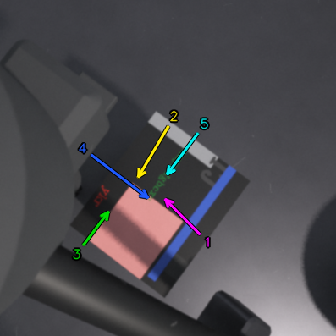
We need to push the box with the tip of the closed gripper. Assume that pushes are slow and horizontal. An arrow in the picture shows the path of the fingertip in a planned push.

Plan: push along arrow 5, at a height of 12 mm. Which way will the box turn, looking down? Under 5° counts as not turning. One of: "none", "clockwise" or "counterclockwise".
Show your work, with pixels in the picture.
The push goes from (197, 133) to (167, 173).
In the picture, it goes mostly down.
The center of mass is at (153, 200).
The push's line passes through the center of mass.
Pushing down, through the center of mass, slides it with almost no turn.
Answer: none
